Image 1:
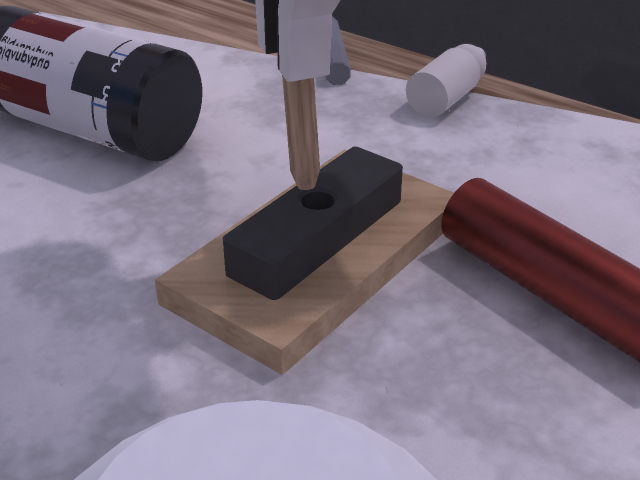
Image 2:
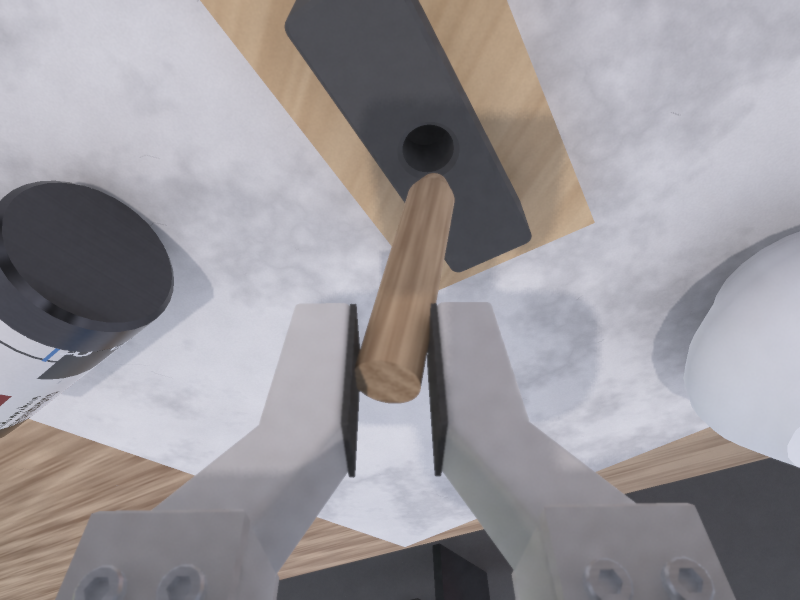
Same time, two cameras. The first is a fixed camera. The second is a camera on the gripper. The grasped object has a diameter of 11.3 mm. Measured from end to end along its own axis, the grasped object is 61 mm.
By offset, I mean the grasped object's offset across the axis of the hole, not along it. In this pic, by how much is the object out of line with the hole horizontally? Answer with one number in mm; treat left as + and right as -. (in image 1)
+4.2 mm
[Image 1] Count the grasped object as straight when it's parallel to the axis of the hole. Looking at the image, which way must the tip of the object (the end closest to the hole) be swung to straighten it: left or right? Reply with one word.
left
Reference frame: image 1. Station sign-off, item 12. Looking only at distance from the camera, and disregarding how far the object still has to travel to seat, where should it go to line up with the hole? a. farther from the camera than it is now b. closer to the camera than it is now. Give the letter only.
a
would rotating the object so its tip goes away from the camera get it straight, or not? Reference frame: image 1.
yes
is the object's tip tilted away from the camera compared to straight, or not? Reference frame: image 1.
no
